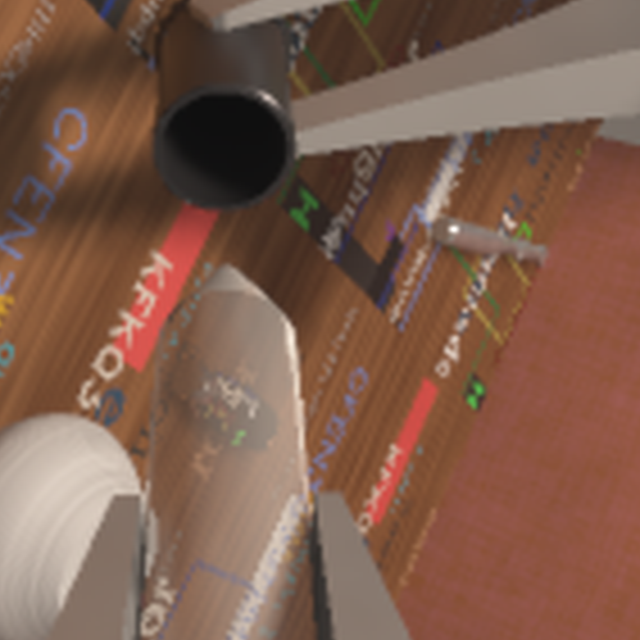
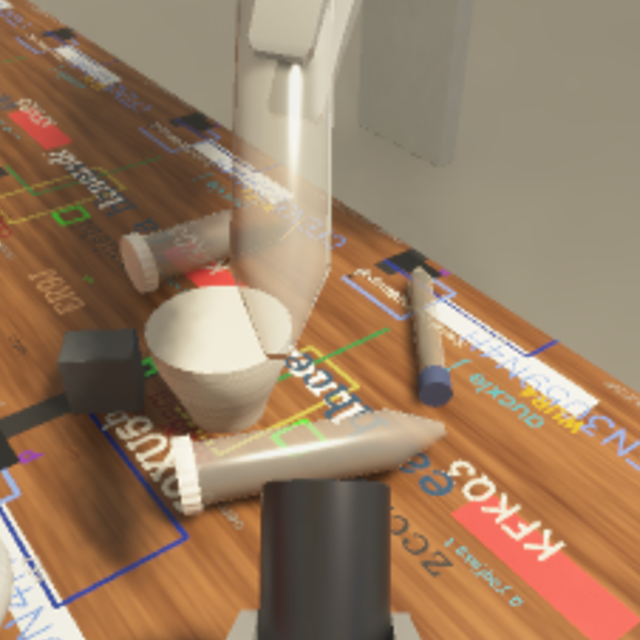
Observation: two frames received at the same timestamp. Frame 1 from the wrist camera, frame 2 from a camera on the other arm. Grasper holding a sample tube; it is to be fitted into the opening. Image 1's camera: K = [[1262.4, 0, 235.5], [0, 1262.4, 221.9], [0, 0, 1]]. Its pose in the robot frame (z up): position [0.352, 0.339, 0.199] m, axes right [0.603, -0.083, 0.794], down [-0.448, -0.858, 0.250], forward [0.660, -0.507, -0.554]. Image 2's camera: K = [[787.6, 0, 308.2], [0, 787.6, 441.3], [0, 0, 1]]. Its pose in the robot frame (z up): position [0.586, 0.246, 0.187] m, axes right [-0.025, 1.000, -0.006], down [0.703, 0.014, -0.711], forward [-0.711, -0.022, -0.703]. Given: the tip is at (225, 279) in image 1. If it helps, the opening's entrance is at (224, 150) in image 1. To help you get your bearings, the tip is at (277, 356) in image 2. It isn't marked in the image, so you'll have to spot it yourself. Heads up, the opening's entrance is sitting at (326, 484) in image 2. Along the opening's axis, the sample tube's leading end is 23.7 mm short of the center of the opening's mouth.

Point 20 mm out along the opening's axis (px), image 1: (224, 212)
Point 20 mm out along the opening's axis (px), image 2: (327, 376)
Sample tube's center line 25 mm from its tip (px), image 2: (280, 228)
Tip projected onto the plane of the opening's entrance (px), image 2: (274, 483)
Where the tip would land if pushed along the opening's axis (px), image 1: (225, 201)
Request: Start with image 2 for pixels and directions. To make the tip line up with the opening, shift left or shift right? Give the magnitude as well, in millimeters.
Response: 9 mm right
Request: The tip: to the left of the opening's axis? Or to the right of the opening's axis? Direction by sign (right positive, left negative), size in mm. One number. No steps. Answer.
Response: -9
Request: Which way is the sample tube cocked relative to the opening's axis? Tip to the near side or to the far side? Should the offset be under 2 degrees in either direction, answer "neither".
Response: neither
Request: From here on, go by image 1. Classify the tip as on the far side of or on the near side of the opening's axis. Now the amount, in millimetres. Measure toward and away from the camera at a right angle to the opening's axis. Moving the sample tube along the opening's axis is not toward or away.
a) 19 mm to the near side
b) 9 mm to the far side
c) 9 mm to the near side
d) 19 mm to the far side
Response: b
